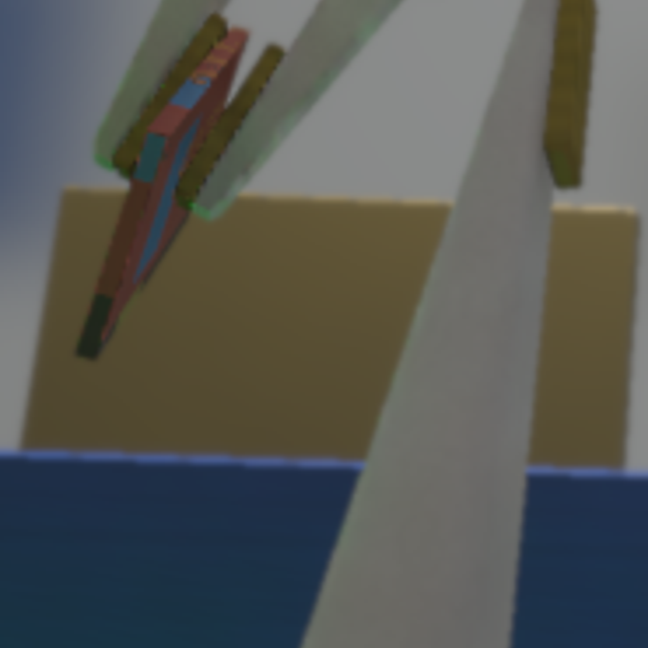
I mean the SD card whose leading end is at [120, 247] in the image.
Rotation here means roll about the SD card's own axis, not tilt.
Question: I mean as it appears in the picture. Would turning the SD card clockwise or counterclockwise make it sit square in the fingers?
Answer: Clockwise
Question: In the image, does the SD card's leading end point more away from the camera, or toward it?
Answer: Toward
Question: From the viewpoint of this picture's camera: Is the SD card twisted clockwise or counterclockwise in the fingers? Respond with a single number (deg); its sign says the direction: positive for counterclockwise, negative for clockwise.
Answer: +8.2
